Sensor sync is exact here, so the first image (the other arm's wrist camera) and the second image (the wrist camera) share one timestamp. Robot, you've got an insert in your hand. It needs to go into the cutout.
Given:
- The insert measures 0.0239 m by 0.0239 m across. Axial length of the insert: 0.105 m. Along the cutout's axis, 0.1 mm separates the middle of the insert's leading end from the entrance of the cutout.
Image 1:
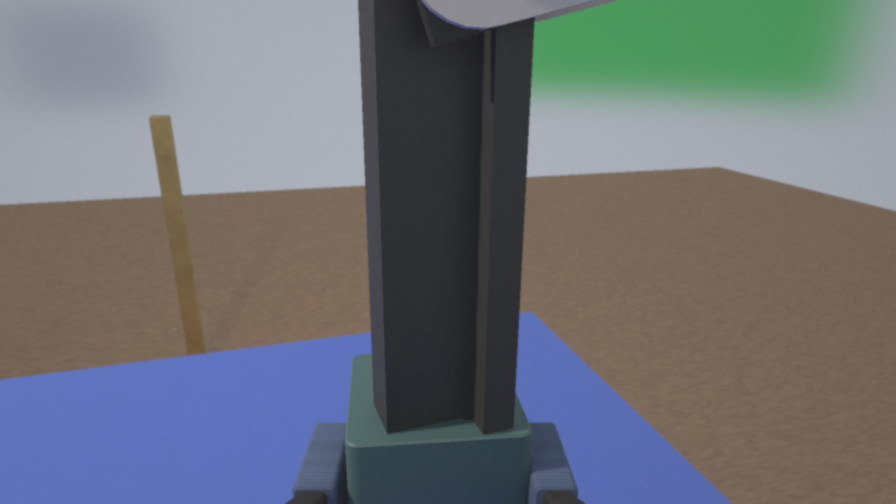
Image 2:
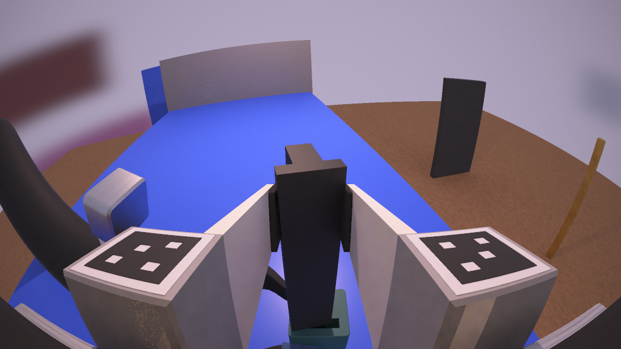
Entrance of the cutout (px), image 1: x=432, y=388
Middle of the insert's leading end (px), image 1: x=435, y=407
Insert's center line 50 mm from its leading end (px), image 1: x=435, y=167
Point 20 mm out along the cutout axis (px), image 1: x=432, y=305
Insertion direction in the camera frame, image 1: [0.00, 0.95, 0.30]
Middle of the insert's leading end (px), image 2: x=307, y=311
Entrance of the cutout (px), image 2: x=318, y=311
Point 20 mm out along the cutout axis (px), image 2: x=319, y=294
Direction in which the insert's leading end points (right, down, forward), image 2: [0.00, 0.88, 0.48]
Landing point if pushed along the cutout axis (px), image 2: x=307, y=311
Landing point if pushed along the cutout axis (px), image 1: x=435, y=407
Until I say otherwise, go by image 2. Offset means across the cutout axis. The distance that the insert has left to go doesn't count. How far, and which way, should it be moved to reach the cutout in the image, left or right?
7.3 mm right
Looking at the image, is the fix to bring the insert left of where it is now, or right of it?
The fix is to bring it right.
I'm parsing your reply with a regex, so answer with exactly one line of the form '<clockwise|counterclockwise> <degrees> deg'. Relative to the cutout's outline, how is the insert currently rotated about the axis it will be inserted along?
counterclockwise 14 deg
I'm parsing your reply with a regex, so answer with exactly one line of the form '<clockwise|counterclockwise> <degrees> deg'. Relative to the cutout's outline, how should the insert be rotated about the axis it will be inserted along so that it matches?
clockwise 14 deg
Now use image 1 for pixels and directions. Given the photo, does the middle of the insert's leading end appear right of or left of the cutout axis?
Right
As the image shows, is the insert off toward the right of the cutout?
Yes
